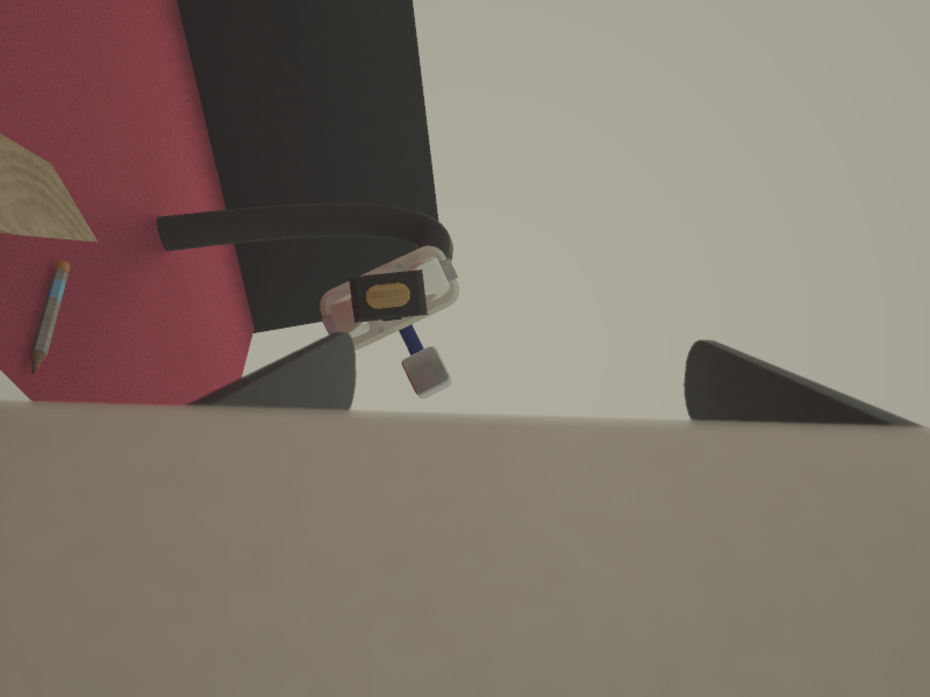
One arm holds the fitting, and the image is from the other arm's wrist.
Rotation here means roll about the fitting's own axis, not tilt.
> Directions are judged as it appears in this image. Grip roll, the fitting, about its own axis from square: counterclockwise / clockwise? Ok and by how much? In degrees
clockwise, 19 degrees
